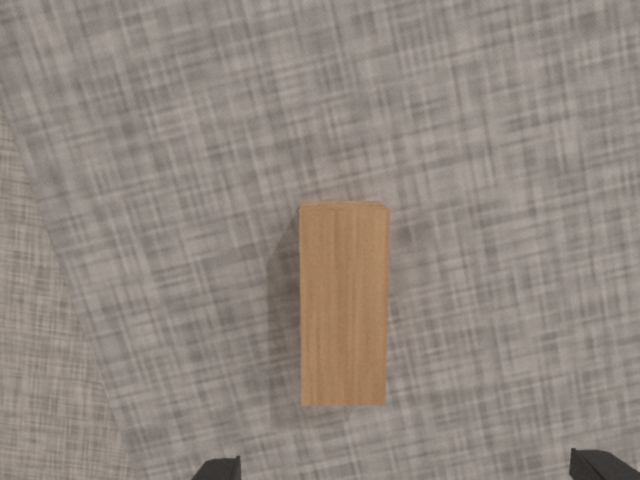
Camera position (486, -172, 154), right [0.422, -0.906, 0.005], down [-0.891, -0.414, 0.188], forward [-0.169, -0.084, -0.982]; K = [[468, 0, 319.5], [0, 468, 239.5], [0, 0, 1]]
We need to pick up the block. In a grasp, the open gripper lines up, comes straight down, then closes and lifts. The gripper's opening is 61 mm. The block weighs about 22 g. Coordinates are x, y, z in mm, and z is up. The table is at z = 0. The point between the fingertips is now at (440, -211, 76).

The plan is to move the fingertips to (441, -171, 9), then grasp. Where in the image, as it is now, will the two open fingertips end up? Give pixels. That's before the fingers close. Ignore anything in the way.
(161, 279) and (351, 275)

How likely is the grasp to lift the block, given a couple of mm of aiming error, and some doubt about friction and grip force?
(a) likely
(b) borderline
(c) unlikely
c

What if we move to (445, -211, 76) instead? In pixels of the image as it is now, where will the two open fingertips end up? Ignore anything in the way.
(251, 447) and (582, 440)
